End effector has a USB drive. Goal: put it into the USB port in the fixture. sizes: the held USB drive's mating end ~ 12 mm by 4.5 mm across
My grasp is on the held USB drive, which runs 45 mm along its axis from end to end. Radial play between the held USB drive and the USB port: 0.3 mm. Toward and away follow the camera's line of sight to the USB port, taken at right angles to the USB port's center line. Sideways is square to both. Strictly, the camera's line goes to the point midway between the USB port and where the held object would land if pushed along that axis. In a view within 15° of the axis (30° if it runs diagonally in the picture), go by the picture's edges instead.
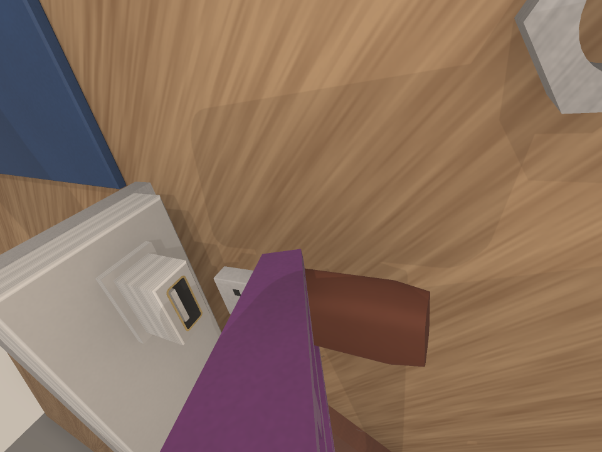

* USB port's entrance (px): (185, 303)
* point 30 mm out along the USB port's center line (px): (301, 336)
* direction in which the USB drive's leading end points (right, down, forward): [-0.89, -0.06, 0.45]
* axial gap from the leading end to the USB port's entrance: 6.3 mm
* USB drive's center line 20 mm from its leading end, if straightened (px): (300, 307)
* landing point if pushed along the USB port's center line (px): (206, 285)
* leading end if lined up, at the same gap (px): (206, 309)
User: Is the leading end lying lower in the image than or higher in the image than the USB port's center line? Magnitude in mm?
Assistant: 5.3 mm higher
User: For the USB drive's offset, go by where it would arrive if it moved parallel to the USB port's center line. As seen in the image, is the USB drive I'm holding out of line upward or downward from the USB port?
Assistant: upward
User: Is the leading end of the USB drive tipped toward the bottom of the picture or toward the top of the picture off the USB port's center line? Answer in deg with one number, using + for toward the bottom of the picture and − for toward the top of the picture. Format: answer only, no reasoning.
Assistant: 2
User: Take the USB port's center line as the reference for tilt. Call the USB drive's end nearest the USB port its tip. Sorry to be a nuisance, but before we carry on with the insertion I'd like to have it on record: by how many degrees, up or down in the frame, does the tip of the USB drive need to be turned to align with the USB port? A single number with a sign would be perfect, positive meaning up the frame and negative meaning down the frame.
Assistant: +2°
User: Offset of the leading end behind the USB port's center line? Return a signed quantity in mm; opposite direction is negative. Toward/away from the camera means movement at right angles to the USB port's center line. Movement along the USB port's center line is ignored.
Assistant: 5.1
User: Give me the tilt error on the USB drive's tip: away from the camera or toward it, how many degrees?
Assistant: Away from the camera, 2°
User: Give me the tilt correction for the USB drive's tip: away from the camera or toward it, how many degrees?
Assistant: Toward the camera, 2°
